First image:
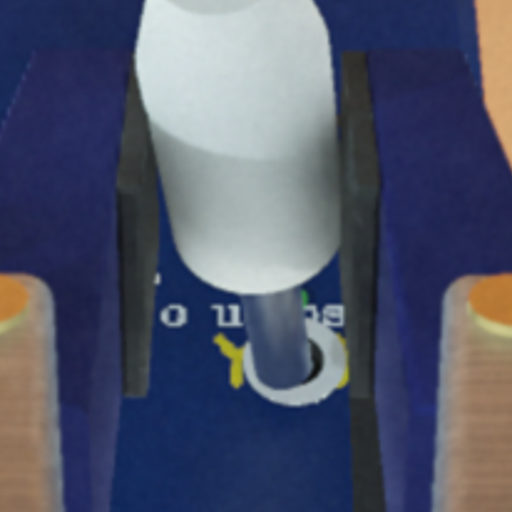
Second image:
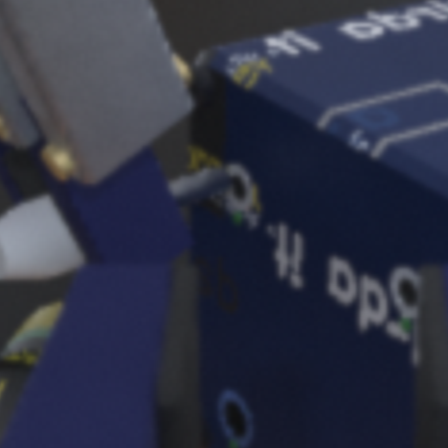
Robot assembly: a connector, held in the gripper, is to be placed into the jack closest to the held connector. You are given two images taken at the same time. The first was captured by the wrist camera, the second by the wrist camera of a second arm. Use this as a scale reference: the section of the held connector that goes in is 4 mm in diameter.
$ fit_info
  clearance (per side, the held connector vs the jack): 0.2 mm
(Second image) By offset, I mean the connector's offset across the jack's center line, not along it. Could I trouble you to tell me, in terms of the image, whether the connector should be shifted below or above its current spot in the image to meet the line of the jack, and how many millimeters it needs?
Below, 2 mm

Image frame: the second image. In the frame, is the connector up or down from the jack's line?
It's up from the line in the frame.

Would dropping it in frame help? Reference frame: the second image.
Yes

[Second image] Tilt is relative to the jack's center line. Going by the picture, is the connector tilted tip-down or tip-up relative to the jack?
tip-up

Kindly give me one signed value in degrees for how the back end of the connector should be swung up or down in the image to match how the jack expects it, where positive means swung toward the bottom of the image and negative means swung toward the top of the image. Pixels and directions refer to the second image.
-2.6°

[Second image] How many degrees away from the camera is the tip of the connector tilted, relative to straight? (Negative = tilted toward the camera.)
5.0°

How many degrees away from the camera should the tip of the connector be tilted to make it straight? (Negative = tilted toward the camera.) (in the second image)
-5.0°

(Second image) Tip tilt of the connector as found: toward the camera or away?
As found, the tip is tilted 5.0° away from the camera.

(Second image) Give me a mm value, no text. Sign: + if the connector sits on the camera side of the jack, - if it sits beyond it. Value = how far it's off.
2

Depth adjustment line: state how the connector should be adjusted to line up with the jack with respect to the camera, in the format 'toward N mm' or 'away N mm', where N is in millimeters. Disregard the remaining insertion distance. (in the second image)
away 2 mm

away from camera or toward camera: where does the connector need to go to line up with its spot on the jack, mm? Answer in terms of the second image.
away from camera, 2 mm
